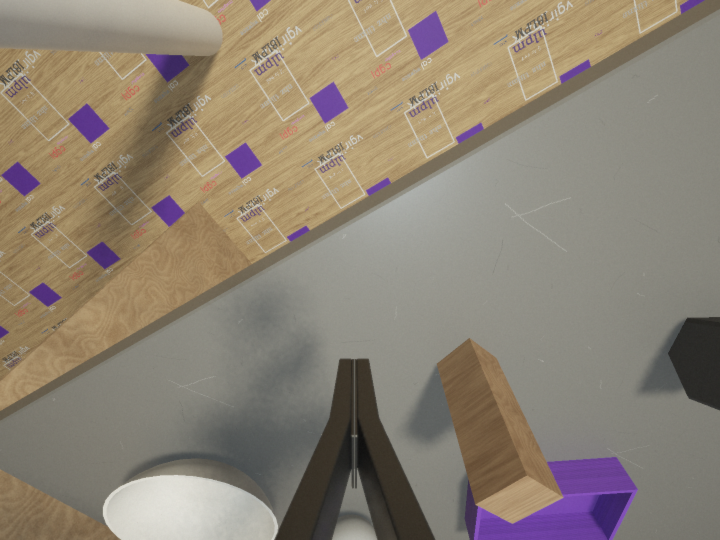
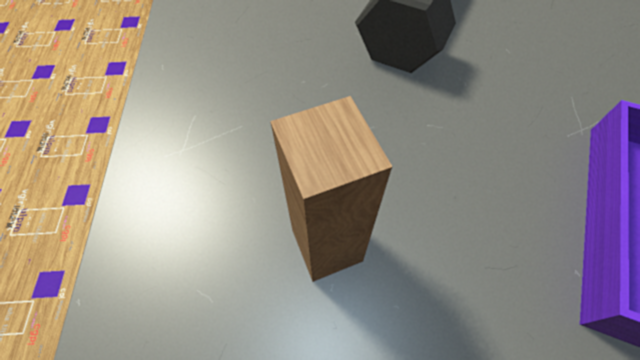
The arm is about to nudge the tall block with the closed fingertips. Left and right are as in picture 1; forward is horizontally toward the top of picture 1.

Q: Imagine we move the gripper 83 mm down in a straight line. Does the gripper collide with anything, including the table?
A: No
